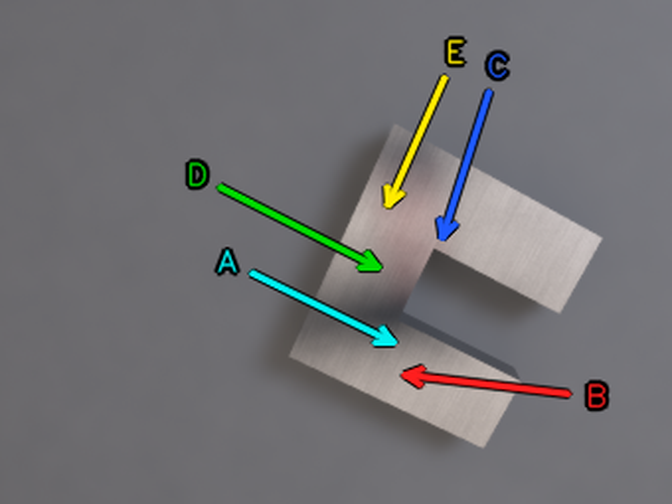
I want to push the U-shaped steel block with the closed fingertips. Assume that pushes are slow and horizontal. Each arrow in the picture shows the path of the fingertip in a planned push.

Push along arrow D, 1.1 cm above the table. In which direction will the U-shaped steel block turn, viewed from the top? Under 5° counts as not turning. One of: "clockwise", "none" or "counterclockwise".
none
